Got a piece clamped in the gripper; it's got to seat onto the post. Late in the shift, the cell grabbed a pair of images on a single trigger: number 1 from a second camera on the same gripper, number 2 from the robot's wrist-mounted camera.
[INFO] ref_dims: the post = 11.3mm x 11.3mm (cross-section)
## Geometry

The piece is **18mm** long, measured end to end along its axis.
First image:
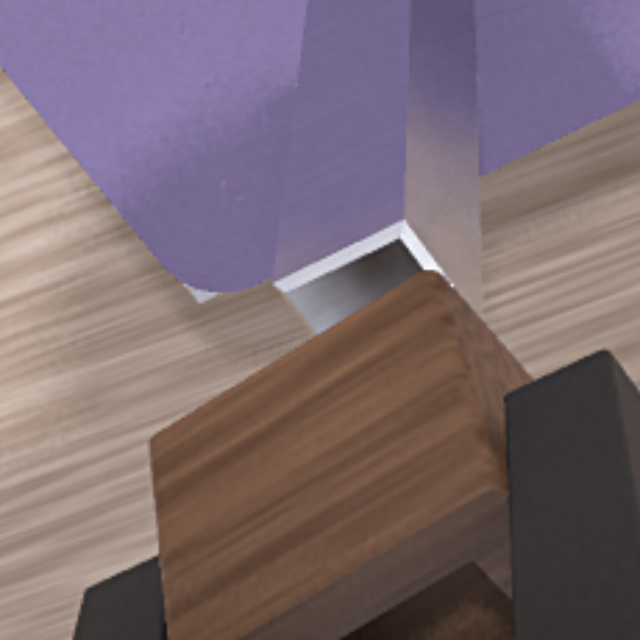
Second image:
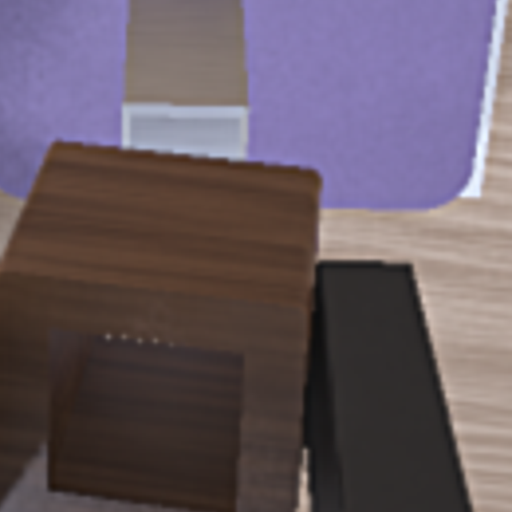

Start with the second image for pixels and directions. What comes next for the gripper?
Swing the piece's back end 8.1° right and 9.6° to the far side, pivoting on its leading end. Then guide it straight on.
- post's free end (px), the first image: (378, 311)
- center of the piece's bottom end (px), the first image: (376, 444)
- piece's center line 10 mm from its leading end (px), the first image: (405, 565)
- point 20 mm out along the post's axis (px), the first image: (368, 519)
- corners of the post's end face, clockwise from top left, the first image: (285, 293), (400, 237), (469, 330), (356, 383)
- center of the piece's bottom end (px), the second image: (179, 272)
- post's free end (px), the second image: (184, 161)
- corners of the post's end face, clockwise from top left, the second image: (130, 116), (241, 119), (236, 204), (128, 201)
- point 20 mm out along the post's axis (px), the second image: (184, 331)
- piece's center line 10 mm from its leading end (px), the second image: (161, 350)
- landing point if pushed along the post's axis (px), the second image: (179, 161)
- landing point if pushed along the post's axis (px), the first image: (382, 309)
